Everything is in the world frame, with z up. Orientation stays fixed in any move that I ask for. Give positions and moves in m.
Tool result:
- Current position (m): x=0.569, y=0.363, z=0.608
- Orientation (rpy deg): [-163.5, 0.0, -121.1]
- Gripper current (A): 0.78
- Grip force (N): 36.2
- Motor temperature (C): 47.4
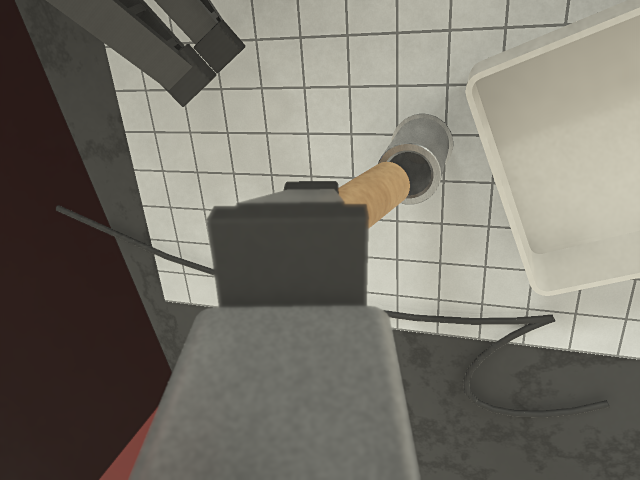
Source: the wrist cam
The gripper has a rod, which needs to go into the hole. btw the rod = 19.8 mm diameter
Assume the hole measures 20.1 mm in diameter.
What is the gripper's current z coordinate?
0.608
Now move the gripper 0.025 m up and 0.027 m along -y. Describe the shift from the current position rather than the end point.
x=0.000, y=-0.027, z=0.025
